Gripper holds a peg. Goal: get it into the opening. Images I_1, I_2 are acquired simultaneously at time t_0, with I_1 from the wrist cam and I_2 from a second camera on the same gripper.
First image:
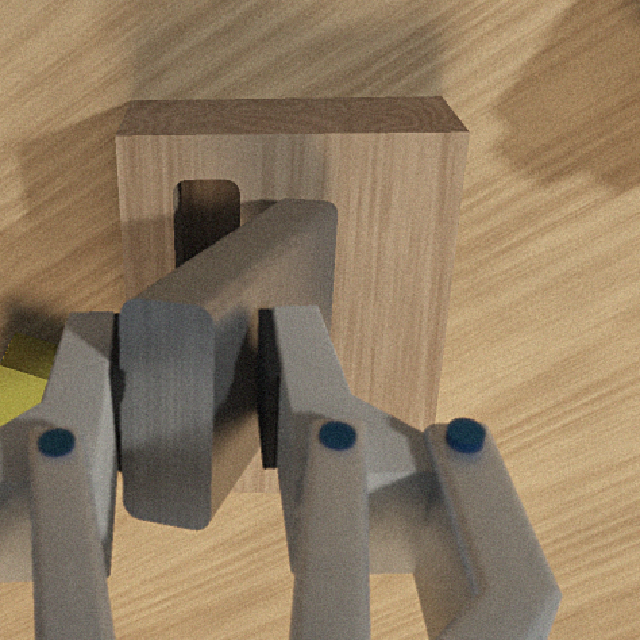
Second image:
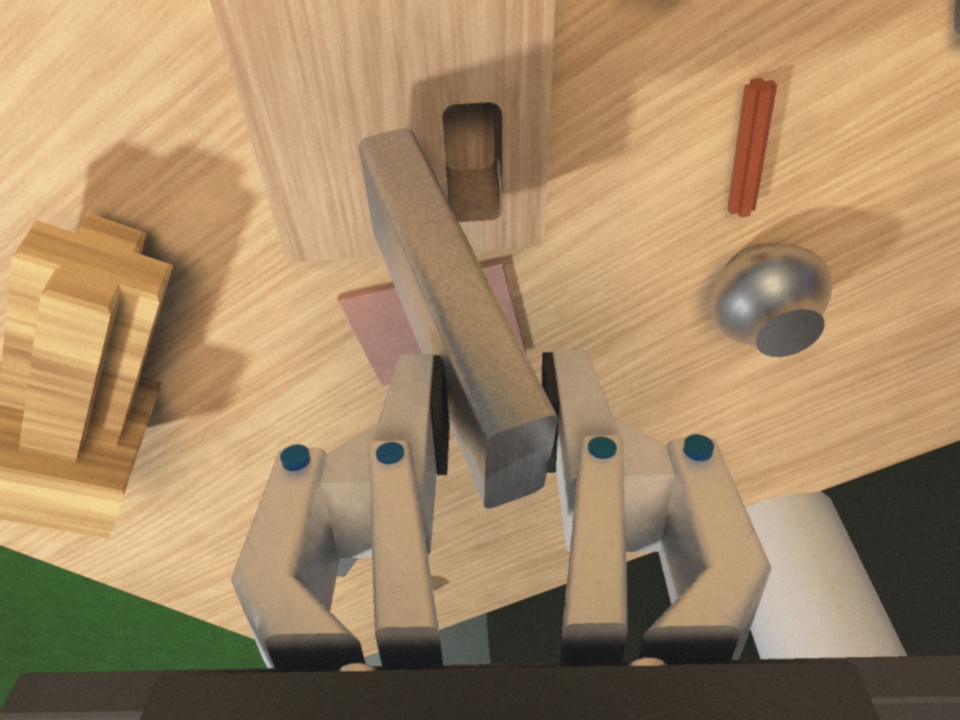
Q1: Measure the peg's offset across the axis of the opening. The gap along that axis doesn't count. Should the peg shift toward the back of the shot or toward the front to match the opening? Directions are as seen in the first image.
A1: Toward the front
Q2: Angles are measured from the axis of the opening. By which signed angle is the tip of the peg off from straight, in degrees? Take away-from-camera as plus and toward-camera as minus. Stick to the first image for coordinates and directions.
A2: +11°
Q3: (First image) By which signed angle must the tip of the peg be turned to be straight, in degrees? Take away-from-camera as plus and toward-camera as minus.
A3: -11°
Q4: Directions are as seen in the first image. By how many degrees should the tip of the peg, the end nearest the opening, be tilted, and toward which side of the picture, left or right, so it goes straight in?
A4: 16° to the left
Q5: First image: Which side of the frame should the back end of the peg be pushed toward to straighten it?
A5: Right
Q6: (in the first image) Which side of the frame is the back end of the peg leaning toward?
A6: Left
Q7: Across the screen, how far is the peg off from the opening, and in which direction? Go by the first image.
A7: 20.7 mm to the right
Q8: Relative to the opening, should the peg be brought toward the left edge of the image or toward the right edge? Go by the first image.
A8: It should be brought toward the left edge.
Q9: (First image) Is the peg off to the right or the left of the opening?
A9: It's off to the right.
